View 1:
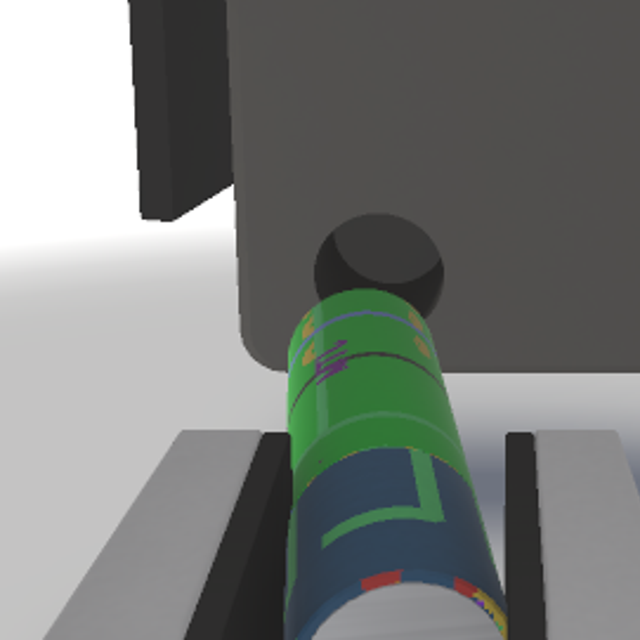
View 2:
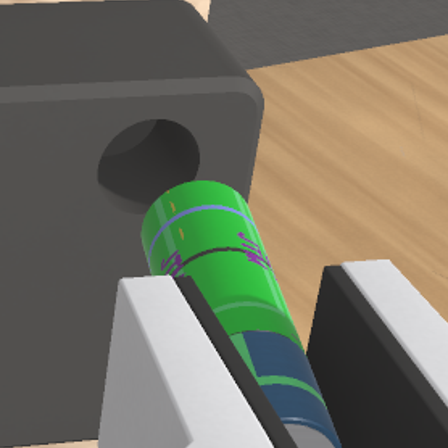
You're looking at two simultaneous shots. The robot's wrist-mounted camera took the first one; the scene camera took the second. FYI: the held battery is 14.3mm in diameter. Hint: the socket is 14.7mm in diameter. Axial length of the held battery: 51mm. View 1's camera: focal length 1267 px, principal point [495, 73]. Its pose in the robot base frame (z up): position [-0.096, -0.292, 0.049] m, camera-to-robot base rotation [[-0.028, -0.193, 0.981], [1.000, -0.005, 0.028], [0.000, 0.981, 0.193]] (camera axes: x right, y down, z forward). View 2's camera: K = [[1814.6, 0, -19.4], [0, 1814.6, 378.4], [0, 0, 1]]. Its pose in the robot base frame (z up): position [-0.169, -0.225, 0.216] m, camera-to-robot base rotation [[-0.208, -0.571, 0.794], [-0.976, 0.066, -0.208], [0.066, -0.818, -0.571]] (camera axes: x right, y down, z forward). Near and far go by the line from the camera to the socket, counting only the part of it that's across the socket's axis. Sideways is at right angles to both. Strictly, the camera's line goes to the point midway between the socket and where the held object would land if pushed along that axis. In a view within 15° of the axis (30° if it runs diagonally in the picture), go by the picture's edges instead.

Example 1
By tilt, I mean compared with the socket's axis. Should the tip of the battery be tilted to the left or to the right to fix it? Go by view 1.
The tip should be tilted to the right.
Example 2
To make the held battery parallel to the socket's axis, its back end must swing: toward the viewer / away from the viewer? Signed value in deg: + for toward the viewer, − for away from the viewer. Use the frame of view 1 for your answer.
-3
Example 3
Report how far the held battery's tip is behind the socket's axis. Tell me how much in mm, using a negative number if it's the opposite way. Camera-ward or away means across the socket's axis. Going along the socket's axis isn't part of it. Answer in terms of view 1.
1.4
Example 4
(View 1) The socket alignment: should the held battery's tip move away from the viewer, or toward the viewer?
Toward
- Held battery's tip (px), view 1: [361, 356]
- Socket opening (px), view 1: [379, 275]
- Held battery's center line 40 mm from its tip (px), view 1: [391, 587]
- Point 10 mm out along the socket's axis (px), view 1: [370, 309]
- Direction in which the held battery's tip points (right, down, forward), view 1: [-0.15, -0.17, 0.97]
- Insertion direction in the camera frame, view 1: [0.00, -0.19, 0.98]
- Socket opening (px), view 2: [148, 167]
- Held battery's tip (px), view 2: [195, 227]
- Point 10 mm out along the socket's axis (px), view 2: [172, 203]
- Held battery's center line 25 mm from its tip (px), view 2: [233, 338]
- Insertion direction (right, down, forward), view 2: [-0.24, -0.57, 0.79]
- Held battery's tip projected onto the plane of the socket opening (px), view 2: [150, 157]
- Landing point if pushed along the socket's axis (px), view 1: [378, 287]
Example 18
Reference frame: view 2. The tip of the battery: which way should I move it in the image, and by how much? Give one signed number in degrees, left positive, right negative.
8°
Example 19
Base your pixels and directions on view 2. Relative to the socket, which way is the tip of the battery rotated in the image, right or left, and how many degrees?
Right, 8 degrees
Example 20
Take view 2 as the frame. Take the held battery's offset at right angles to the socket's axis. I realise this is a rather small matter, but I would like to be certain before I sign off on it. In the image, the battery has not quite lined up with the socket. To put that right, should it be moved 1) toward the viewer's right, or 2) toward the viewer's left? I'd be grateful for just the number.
2
